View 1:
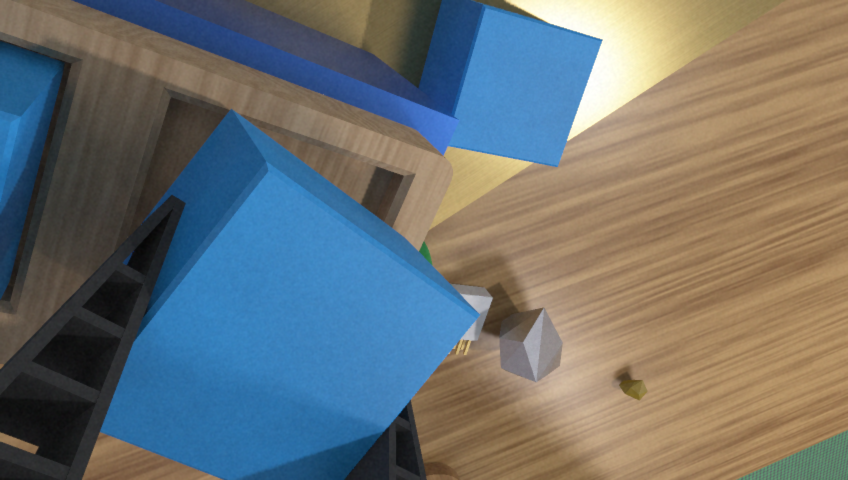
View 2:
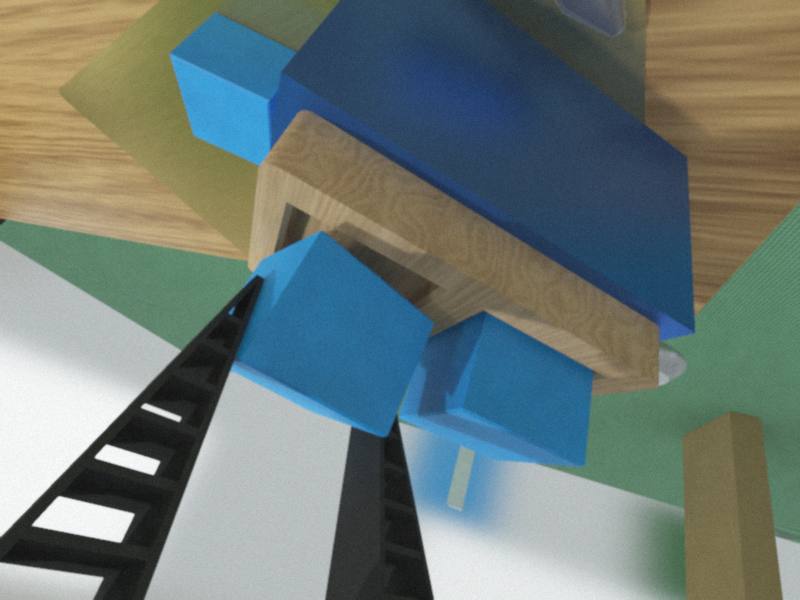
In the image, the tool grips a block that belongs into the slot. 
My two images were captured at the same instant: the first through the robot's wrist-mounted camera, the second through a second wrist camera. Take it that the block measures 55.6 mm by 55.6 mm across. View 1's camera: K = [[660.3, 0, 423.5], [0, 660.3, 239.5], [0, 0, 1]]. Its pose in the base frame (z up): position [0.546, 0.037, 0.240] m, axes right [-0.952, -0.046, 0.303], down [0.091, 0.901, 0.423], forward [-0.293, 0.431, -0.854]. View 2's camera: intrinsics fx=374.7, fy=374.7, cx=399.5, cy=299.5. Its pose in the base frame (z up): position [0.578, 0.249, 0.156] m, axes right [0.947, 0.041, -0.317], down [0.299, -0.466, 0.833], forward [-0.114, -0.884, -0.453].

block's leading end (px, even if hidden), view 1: [255, 265]
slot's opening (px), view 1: [257, 248]
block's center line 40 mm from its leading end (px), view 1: [288, 346]
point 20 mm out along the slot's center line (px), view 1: [265, 287]
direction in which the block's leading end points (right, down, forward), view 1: [-0.38, -0.37, 0.85]
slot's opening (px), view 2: [346, 281]
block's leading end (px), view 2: [344, 287]
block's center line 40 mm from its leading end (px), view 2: [295, 377]
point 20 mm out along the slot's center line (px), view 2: [327, 322]
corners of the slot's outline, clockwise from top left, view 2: [291, 208], [440, 289], [383, 329], [272, 275]
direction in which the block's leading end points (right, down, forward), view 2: [0.39, -0.83, 0.40]
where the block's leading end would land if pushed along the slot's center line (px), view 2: [348, 279]
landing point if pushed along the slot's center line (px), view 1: [253, 257]
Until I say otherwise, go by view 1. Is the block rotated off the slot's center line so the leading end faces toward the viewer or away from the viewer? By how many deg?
away, 3°
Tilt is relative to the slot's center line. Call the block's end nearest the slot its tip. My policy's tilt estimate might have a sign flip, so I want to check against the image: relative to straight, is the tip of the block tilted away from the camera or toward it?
The tip is tilted away from the camera.
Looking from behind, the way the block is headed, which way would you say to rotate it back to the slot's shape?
Counterclockwise.
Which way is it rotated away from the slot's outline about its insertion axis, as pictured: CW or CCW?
CW
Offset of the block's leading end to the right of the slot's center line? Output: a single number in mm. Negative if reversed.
-1.3
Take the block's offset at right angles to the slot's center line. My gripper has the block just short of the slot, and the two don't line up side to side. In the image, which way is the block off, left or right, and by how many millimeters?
Left, 1.3 mm
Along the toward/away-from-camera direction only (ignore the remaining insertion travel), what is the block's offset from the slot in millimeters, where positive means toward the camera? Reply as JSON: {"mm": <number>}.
{"mm": -2.3}
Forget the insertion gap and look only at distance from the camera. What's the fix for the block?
Move it toward the camera.
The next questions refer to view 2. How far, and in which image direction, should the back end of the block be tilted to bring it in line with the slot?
3° to the right
